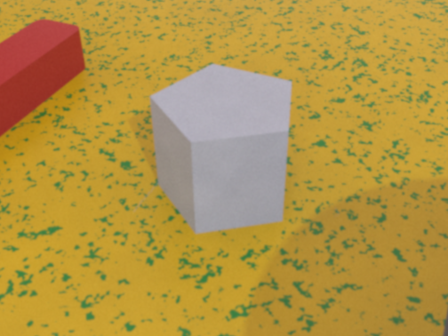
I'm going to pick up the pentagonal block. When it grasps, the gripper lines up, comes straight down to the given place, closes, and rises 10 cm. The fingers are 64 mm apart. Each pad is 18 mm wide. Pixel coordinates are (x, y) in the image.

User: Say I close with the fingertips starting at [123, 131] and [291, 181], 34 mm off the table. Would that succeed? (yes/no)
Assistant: no
